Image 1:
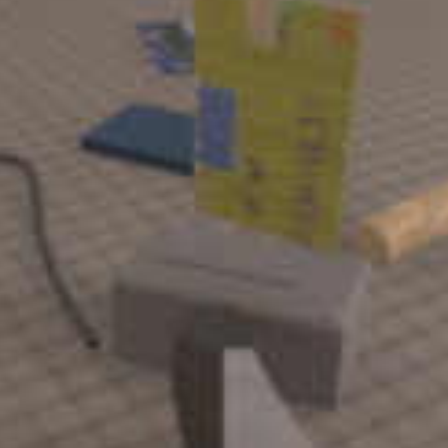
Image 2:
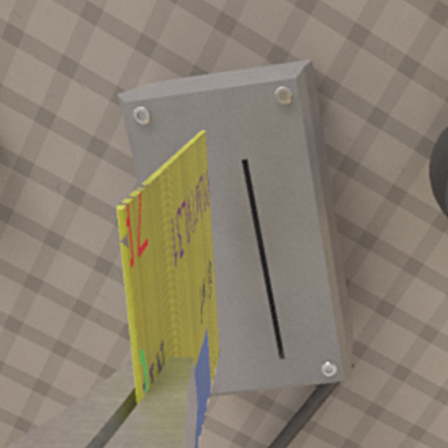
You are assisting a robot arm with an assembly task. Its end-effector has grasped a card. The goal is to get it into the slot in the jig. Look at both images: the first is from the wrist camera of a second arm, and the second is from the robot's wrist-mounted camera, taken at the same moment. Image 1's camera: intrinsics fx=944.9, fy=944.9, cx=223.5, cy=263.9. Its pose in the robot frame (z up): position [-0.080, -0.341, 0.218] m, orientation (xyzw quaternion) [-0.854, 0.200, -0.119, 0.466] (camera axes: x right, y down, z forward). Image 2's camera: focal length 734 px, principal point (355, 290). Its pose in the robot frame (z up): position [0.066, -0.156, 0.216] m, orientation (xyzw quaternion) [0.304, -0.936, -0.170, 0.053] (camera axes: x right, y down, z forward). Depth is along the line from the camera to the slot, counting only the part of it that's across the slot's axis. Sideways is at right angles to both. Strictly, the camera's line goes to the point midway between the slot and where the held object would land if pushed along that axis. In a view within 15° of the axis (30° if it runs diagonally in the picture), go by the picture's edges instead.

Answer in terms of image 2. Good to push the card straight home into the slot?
Not yet. Tilt the card's rear end 3.3° to the left and 4.7° further from the camera, pivoting on its tip. Twist it 7.8° anticlockwise, as seen from its rear end. Move the card 13 mm to the right and 3 mm further from the camera. Then slide it straight in.
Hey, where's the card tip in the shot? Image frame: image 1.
(263, 231)
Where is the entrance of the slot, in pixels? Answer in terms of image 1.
(227, 272)
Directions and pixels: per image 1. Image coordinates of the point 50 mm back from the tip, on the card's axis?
(270, 104)
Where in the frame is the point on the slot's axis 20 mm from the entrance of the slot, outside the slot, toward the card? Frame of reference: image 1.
(228, 223)
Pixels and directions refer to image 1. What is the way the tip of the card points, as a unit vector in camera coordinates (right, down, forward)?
[-0.02, 0.79, 0.62]
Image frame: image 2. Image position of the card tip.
(211, 246)
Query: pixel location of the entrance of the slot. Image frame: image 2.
(264, 264)
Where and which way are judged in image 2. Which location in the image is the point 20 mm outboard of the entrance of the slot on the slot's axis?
(254, 291)
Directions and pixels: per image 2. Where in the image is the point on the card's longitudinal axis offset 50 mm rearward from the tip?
(181, 320)
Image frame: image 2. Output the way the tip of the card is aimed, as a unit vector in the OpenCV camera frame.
[-0.09, -0.31, 0.95]
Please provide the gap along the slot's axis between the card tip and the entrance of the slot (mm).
14 mm
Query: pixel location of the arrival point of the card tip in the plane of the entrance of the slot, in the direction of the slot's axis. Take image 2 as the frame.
(221, 230)
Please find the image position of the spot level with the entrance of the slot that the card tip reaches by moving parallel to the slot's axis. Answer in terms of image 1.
(262, 264)
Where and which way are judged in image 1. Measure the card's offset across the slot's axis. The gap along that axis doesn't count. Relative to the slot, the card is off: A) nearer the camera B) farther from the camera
B
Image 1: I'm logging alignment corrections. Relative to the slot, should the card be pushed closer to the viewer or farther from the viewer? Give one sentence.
It should be pushed closer to the viewer.
